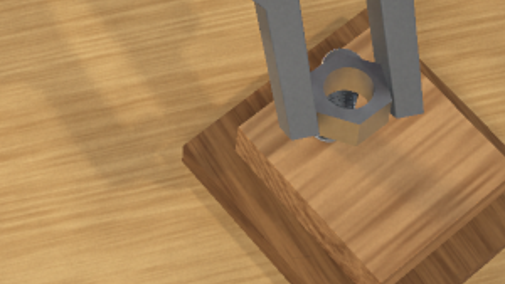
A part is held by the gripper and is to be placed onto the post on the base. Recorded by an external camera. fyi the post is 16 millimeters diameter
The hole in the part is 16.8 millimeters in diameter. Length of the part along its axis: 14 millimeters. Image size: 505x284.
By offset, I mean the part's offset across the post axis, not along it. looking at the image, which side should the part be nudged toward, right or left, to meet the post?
left

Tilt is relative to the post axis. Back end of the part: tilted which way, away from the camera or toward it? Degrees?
Away from the camera, 8°

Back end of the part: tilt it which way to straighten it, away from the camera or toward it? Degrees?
Toward the camera, 8°

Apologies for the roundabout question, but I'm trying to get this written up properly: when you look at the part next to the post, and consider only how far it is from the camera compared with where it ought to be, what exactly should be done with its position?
Move it farther from the camera

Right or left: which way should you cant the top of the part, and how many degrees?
Right, 5 degrees

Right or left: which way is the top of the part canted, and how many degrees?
Left, 5 degrees

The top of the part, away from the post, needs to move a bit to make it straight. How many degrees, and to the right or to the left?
5° to the right
